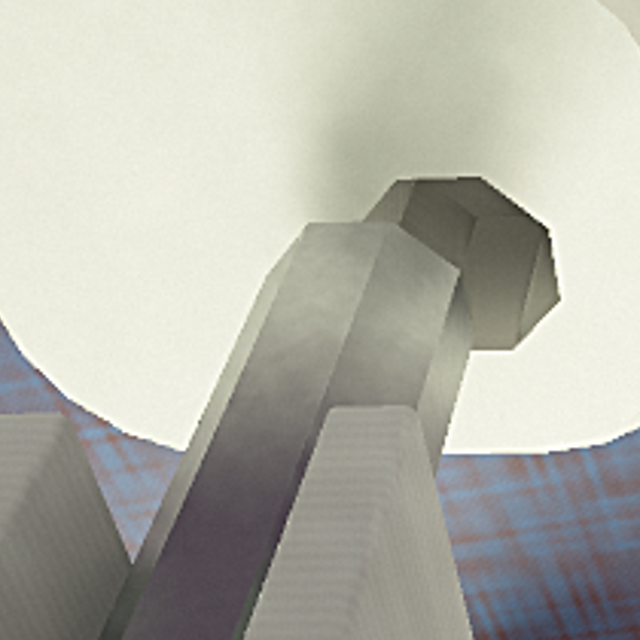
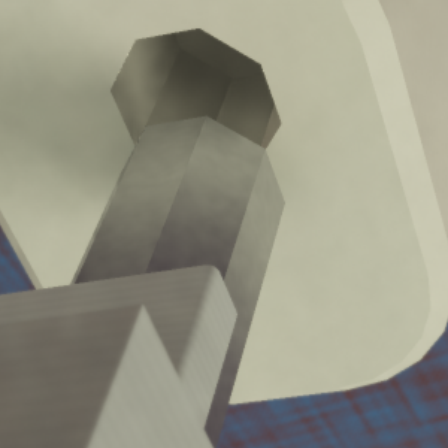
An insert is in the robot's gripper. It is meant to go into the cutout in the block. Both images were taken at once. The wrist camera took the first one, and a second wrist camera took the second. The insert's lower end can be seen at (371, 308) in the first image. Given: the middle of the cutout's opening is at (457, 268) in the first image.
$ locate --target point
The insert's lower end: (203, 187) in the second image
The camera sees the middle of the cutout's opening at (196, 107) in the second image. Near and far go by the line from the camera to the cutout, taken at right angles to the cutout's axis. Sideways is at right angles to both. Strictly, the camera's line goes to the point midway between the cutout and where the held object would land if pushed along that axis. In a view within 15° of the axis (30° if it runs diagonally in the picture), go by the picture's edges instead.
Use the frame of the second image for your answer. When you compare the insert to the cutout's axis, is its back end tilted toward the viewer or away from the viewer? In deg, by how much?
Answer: 0°
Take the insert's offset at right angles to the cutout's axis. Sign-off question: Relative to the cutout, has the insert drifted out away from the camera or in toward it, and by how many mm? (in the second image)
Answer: Out away from the camera, 2.9 mm
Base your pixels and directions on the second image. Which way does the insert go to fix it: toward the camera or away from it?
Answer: Toward the camera, 2.9 mm.
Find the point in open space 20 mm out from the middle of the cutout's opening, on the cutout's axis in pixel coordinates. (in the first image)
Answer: (374, 530)
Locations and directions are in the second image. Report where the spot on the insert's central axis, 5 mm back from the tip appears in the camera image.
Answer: (186, 234)
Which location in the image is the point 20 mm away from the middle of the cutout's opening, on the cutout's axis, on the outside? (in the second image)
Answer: (116, 305)
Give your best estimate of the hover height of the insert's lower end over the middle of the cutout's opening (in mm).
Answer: 3.6 mm
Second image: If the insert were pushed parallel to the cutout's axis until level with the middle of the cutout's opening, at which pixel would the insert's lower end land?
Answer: (214, 156)
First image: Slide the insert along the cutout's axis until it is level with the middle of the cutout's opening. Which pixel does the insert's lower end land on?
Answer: (386, 268)
